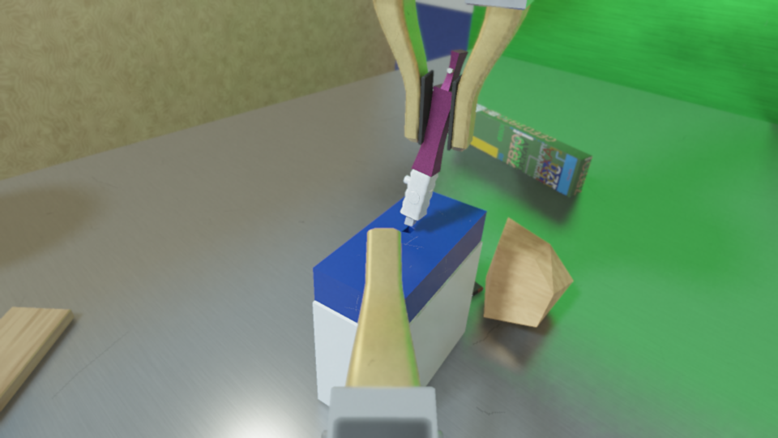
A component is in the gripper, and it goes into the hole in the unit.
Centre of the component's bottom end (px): (410, 223)
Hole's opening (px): (409, 229)
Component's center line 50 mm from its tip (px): (445, 103)
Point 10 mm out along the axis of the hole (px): (410, 209)
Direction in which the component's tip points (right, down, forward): [-0.22, 0.84, 0.49]

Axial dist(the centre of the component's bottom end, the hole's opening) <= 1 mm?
No
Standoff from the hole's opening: 5 mm
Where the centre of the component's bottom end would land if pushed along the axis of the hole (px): (409, 232)

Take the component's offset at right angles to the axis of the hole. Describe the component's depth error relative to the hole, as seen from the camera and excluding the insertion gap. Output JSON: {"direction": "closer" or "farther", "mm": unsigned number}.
{"direction": "closer", "mm": 2}

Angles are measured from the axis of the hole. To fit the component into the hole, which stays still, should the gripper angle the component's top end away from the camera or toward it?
Angle the top end 4.6 degrees toward the camera.

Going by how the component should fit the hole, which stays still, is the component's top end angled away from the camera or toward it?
The top end is angled 4.6 degrees away from the camera.

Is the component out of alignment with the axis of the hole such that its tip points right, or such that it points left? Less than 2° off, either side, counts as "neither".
Left

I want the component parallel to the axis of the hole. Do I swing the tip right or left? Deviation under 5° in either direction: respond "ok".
Right

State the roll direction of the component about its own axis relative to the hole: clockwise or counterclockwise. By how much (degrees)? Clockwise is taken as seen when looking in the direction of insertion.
Hard to tell from this view: somewhere between 12.0° clockwise and 20.0° counterclockwise. I'd look again from closer, or from another side.
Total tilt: 10.6°
